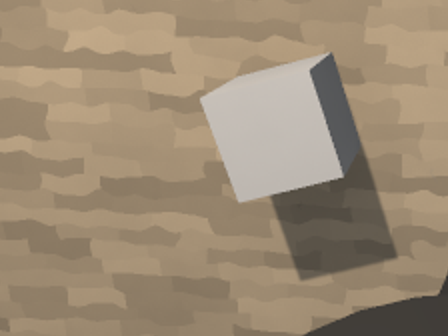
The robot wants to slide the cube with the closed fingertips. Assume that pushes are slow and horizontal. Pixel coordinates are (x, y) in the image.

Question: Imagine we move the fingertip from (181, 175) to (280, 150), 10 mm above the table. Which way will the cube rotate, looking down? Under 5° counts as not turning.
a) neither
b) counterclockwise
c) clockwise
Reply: b
